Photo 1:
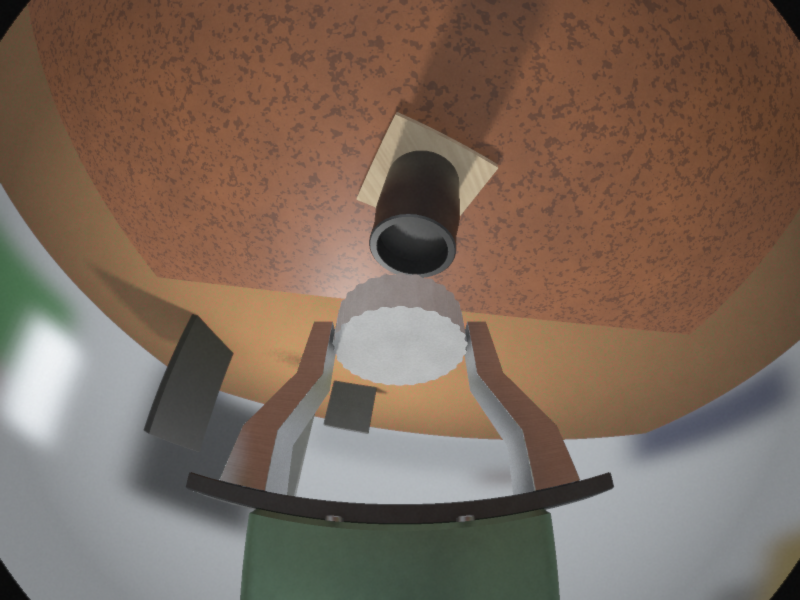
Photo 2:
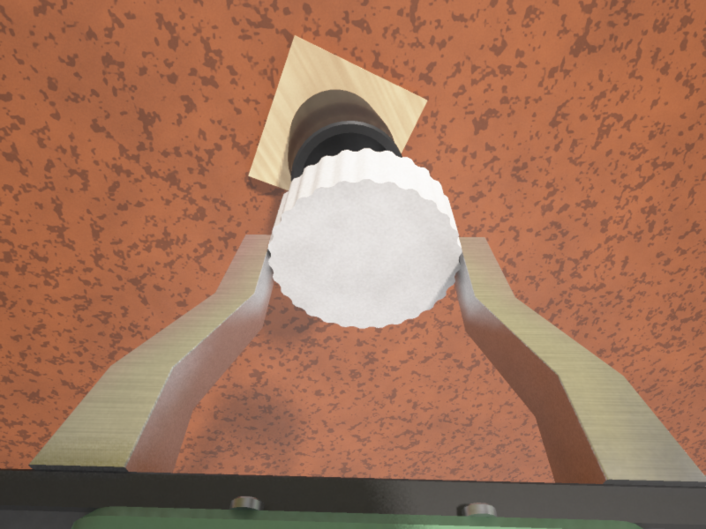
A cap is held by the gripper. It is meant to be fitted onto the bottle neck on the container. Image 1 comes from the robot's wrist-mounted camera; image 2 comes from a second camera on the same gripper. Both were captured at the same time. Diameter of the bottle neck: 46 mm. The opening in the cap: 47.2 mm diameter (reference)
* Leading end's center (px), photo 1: x=400, y=321
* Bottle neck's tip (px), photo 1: x=411, y=250
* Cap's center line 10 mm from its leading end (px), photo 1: x=400, y=339
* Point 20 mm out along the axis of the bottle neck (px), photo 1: x=407, y=279
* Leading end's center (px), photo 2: x=364, y=229
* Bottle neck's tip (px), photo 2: x=349, y=181
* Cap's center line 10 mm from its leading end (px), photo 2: x=364, y=250
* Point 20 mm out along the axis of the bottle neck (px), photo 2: x=355, y=200
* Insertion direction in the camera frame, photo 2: [-0.11, -0.51, 0.85]
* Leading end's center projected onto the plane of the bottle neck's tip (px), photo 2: x=349, y=182
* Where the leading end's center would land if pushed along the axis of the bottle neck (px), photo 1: x=411, y=249
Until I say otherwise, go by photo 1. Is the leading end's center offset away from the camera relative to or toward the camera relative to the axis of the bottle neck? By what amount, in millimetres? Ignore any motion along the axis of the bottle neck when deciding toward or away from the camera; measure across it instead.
Toward, 0.4 mm
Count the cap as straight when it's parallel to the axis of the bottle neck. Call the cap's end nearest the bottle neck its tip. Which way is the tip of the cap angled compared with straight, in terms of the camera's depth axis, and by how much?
Away from the camera, 10°
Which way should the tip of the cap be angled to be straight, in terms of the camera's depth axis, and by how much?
Toward the camera, 10°
